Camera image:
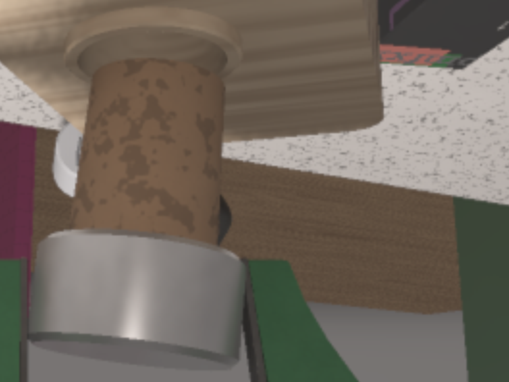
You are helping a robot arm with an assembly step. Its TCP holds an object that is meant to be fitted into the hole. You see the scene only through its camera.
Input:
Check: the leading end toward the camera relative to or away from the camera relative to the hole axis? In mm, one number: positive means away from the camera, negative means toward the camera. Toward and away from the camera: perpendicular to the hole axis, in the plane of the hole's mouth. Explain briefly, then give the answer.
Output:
Leading end at (157, 84), hole at (151, 62)
Gap along the axis ≈ 2.1 mm
Pushed straight in, it lands at (158, 72)
Its miss has a component of 9.4 px away from the camera
Scale that way ≈ 2.56 px/mm
Offset = 9.4 / 2.56 = 3.7 mm
Answer: +3.7
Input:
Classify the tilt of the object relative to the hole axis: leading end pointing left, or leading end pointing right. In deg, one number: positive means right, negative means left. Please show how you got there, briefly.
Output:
Leading end at (157, 84)
30 mm back along its center line: (138, 278)
If it were straight, that would be at (157, 279)
The difference has a component of 18.9 px left
At about 6.98 px/mm, that's 18.9 / 6.98 = 2.7 mm
Its tail end leans asin(2.7 / 30) = 5° that way, so its leading end points right
Answer: +5
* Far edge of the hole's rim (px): (151, 89)
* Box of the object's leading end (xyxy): [92, 58, 224, 108]
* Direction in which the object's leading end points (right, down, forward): [0.13, -0.96, 0.25]
